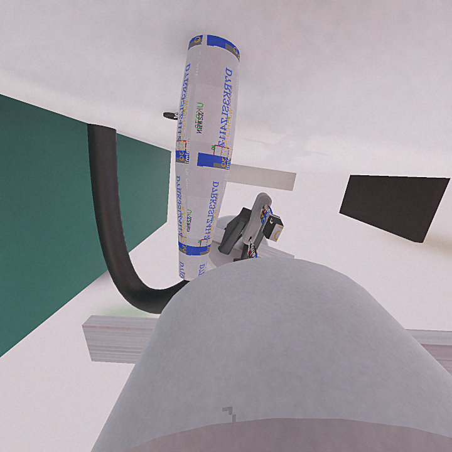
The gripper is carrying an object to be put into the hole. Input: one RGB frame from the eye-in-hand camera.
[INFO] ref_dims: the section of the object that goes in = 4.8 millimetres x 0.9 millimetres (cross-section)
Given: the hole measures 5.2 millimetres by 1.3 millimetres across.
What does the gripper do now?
Turn the object 3° clockwise, as seen from its tail end. Shift the object 0.8 mm right and 0.8 mm to the near side. Then guide it straight in.
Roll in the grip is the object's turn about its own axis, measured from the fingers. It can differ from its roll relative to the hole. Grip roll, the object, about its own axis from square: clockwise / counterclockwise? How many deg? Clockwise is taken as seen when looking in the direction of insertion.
Unclear from this view: probably between 49° clockwise and 5° clockwise. I'd look again from closer, or from another side.
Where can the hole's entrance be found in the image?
x=250, y=239
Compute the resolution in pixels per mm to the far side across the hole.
1.1
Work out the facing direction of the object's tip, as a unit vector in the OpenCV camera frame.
[0.05, -0.30, 0.95]
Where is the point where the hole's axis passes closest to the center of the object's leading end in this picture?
x=250, y=240
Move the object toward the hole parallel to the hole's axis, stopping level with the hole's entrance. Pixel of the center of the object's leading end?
x=249, y=240
